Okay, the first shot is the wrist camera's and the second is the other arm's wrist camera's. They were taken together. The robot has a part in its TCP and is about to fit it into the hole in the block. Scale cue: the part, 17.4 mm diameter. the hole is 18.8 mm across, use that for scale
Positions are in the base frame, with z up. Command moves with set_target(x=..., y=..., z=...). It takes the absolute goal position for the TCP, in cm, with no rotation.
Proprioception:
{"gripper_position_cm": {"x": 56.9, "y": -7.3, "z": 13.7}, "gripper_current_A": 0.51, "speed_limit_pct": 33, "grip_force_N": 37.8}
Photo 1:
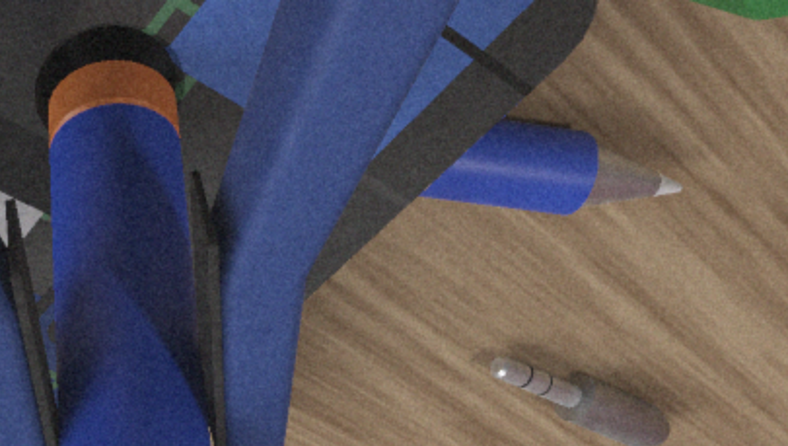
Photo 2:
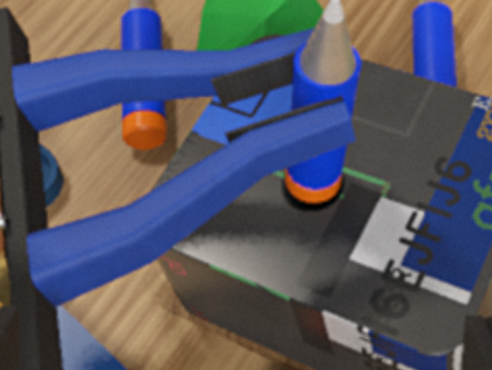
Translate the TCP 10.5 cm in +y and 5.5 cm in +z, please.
set_target(x=56.9, y=3.2, z=19.2)
